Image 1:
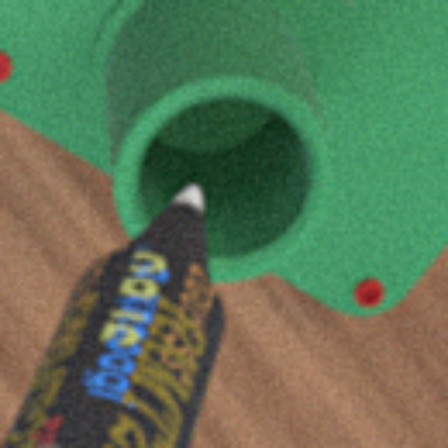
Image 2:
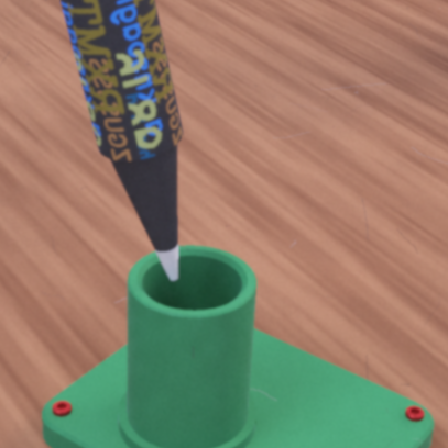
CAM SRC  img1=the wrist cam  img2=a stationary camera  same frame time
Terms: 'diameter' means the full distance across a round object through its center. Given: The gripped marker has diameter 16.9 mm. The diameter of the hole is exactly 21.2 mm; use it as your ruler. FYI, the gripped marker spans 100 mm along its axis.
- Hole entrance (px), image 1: (225, 184)
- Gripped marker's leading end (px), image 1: (193, 192)
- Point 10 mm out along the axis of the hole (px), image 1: (232, 218)
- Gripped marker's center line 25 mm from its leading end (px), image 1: (159, 283)
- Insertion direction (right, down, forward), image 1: [0.00, -0.53, 0.85]
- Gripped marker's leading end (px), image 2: (173, 278)
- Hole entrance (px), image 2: (192, 278)
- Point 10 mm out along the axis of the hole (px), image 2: (194, 238)
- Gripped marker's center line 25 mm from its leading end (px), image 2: (149, 175)
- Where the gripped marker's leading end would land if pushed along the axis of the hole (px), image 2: (173, 279)
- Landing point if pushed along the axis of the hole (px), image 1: (193, 191)
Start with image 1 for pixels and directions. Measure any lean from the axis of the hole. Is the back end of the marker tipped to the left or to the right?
left
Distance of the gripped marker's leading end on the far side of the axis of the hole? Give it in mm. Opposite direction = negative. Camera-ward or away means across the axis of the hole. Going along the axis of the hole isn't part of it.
+0.1
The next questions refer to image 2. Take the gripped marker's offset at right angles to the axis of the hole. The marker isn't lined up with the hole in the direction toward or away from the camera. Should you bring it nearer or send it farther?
Farther
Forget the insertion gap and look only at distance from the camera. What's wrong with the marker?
Too close to the camera.
